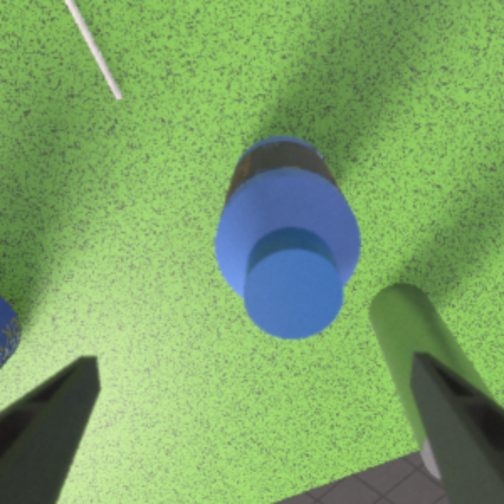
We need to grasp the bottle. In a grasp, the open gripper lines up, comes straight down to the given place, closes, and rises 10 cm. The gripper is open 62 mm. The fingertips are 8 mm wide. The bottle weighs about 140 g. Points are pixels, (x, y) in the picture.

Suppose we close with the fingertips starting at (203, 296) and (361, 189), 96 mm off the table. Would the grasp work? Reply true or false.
true
